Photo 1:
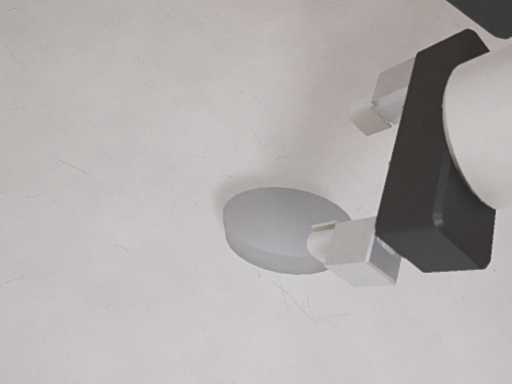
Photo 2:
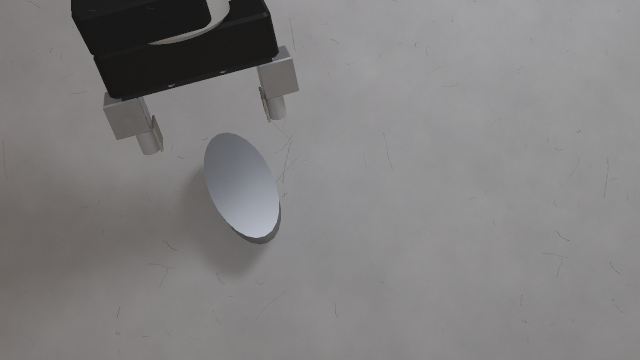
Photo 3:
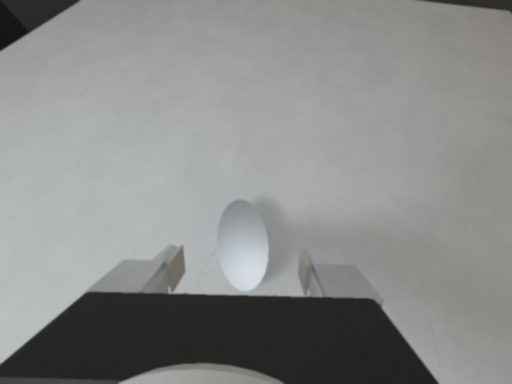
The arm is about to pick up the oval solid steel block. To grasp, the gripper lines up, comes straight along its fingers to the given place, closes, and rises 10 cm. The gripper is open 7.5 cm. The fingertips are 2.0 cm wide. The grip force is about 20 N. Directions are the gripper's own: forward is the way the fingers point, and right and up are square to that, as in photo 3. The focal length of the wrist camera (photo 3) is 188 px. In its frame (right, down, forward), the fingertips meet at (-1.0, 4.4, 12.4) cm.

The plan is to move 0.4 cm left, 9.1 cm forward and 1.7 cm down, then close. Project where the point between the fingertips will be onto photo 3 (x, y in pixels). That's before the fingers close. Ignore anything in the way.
(244, 225)

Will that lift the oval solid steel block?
Yes.
